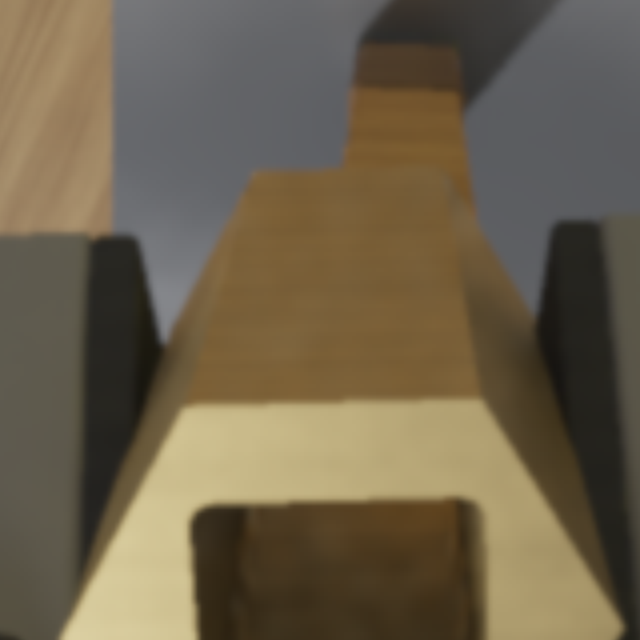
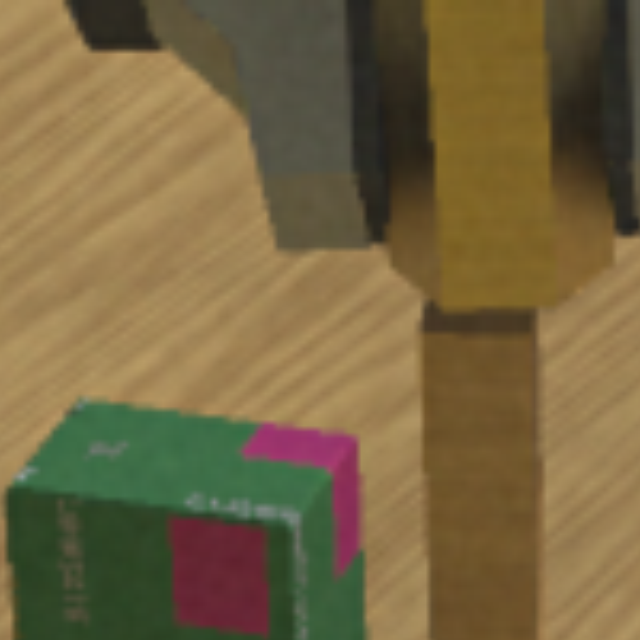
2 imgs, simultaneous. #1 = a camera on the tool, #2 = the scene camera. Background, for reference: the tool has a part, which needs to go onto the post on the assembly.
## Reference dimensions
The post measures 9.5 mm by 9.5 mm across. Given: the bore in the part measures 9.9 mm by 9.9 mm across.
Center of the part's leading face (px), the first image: (353, 322)
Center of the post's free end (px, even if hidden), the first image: (400, 370)
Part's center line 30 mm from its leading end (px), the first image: (344, 542)
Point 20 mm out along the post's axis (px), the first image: (398, 499)
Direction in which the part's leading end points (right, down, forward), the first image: [-0.01, -0.33, 0.94]
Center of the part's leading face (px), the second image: (502, 267)
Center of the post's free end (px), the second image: (478, 309)
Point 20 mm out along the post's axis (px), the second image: (471, 93)
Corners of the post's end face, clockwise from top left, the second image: (428, 283), (538, 286), (529, 336), (417, 333)
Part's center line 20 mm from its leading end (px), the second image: (491, 47)
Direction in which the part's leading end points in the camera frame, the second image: [0.00, 0.81, 0.58]
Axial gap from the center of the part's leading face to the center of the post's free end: 6.2 mm
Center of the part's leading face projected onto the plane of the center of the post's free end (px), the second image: (504, 334)
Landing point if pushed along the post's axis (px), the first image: (356, 291)

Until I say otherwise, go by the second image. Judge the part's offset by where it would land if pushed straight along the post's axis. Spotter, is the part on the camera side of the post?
Yes

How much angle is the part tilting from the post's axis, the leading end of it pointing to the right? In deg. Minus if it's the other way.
1

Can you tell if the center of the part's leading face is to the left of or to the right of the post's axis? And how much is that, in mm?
Right, 2.2 mm

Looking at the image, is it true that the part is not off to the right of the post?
No

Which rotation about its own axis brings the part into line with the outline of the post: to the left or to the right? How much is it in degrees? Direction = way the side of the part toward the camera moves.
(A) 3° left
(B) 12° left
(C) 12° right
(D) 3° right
A

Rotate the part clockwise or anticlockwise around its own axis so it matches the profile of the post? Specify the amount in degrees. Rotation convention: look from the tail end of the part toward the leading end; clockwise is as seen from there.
Clockwise, 3°
